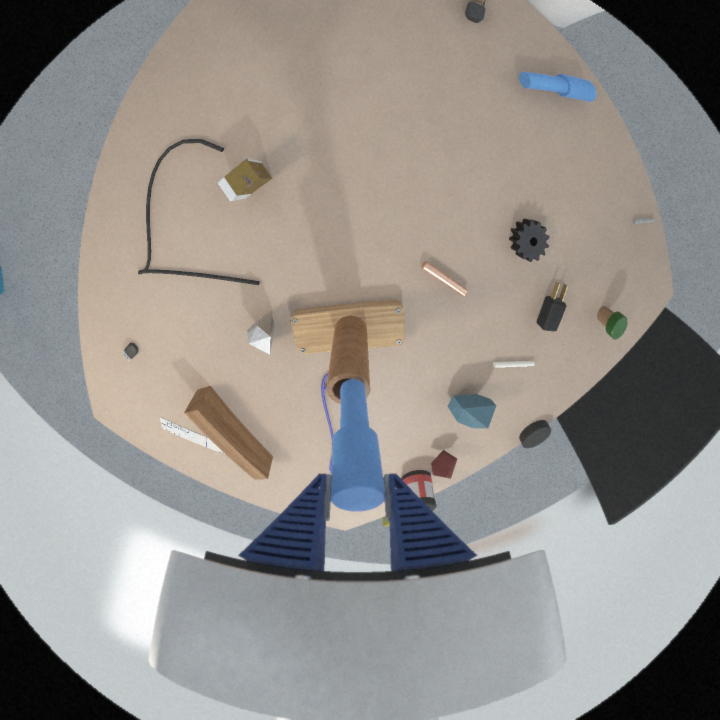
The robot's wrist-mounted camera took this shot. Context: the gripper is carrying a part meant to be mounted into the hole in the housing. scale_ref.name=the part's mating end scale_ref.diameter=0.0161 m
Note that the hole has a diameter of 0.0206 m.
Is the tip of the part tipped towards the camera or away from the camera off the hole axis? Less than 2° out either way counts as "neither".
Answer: Away

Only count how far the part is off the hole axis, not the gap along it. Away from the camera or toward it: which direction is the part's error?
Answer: Toward the camera.

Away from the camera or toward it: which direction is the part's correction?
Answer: Away from the camera.

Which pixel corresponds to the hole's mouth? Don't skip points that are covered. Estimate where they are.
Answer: (348, 390)

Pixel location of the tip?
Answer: (352, 389)

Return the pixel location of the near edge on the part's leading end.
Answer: (353, 379)

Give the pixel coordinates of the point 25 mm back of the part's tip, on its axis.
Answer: (354, 415)

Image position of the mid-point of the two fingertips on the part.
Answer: (357, 476)

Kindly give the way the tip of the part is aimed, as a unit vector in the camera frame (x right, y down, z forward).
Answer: [-0.04, -0.50, 0.87]

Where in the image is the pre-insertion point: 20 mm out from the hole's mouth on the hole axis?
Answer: (347, 413)

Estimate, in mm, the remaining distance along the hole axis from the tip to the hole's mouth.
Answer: 1.1 mm

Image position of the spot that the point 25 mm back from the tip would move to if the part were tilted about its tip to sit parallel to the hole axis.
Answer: (352, 418)

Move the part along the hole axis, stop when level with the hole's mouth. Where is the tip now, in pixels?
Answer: (352, 388)
